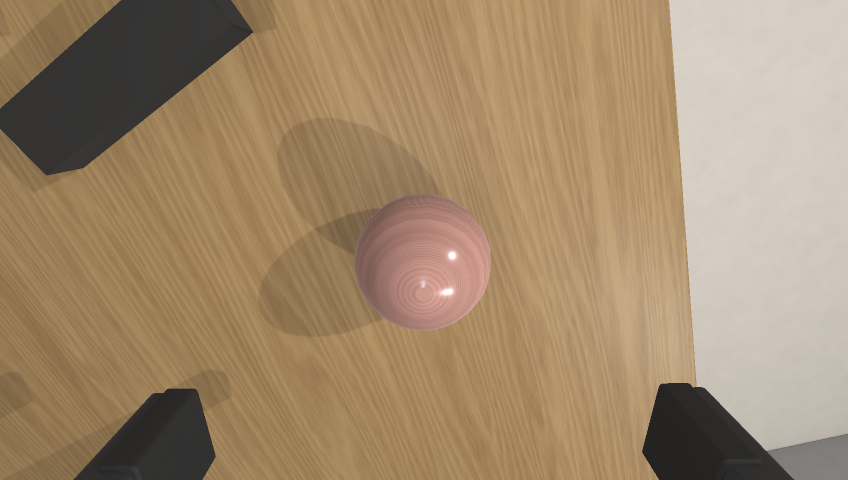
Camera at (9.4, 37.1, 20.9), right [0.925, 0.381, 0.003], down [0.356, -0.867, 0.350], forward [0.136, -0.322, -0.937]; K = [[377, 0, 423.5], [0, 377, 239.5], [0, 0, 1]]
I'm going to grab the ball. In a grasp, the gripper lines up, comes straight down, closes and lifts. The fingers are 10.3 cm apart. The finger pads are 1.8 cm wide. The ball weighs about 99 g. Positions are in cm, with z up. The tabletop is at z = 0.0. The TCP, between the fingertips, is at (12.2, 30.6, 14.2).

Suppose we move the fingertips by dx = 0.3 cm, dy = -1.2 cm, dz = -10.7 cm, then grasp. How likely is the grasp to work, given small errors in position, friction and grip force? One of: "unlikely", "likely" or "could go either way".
likely

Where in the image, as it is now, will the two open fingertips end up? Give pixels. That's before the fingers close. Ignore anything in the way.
(320, 273) and (521, 271)

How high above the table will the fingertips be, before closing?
3.5 cm

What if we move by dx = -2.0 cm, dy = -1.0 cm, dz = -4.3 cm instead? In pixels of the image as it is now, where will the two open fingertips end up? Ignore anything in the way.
(209, 326) and (511, 322)
